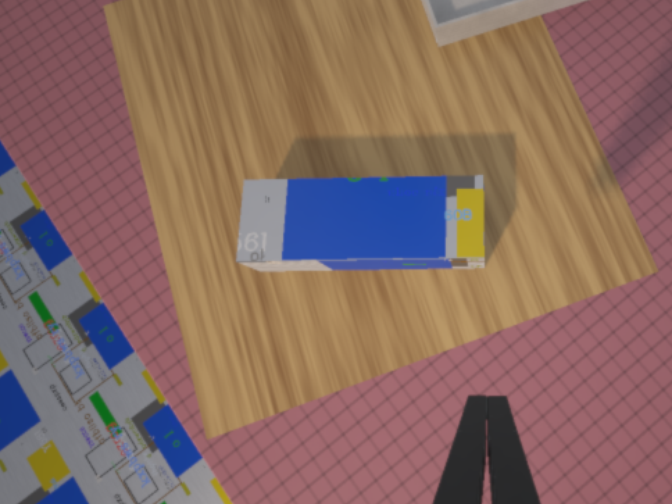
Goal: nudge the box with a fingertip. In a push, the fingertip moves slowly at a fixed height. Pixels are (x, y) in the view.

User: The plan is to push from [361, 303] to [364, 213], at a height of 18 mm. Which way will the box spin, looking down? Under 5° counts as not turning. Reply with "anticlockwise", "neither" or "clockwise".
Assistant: neither
